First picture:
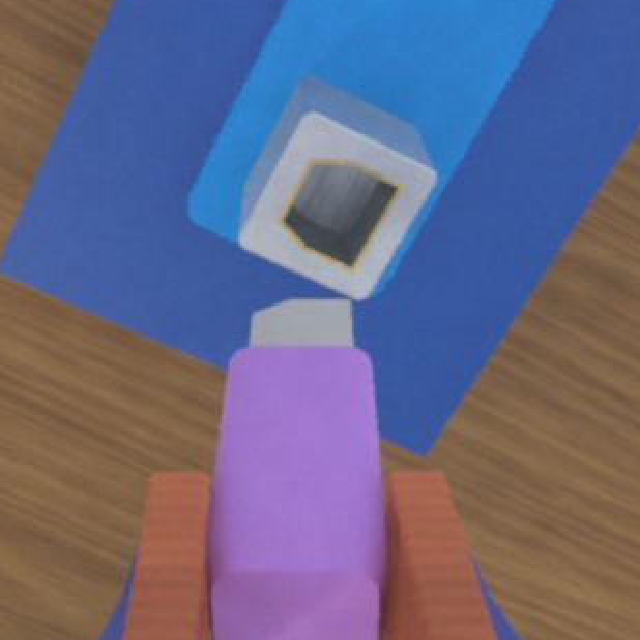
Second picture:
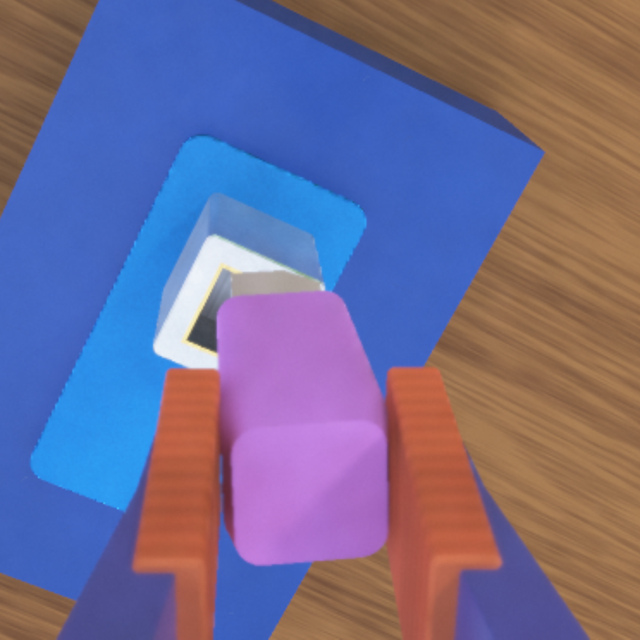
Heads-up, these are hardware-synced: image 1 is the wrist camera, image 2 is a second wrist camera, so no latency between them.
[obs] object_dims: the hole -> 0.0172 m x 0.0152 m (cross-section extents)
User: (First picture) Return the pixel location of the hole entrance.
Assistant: (336, 210)

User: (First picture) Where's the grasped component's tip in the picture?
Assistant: (301, 345)

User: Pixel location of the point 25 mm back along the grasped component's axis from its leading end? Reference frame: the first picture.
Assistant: (299, 447)

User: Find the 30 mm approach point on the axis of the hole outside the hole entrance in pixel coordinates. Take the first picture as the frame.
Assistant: (347, 282)

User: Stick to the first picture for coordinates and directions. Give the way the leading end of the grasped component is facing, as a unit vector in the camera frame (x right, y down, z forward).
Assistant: [0.02, -0.43, 0.90]

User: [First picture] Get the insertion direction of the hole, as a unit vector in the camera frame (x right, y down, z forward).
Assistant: [-0.01, -0.36, 0.93]

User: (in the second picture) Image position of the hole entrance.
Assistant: (238, 319)

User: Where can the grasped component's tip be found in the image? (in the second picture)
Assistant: (276, 317)

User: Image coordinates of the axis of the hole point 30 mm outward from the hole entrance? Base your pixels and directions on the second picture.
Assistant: (239, 395)

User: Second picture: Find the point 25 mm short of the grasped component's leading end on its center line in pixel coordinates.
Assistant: (288, 379)

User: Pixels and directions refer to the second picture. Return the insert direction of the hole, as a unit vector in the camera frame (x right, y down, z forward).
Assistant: [-0.06, -0.23, 0.97]

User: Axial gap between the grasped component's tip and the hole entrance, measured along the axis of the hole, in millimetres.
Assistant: 26.5 mm

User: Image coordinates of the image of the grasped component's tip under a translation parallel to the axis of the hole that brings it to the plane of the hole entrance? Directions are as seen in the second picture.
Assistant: (271, 259)

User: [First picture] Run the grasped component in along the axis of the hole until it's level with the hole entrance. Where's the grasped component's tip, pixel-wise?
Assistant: (299, 274)

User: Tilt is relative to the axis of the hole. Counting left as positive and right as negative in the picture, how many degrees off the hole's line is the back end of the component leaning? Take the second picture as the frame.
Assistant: -2°

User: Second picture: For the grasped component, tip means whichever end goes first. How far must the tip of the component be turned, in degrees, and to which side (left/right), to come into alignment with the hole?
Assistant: 2 degrees, right

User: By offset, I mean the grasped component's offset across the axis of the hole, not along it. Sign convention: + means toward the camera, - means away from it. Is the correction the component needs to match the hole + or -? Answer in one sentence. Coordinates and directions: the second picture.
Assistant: The correction is -.

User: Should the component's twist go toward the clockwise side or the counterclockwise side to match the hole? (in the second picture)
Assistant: clockwise

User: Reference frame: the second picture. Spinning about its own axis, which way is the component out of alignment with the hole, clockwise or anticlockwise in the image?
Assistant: It's out anticlockwise.

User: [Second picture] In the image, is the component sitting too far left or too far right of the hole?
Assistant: Right

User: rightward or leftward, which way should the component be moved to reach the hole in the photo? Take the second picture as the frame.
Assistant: leftward

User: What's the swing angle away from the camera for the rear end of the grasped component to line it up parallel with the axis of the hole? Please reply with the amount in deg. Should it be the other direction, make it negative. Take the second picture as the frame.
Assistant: 4

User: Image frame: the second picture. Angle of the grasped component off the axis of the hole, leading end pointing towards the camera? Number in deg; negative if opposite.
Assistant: -4

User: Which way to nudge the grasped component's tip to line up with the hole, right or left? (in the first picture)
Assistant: right

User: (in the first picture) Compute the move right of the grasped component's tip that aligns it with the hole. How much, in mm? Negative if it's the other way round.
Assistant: 7.7
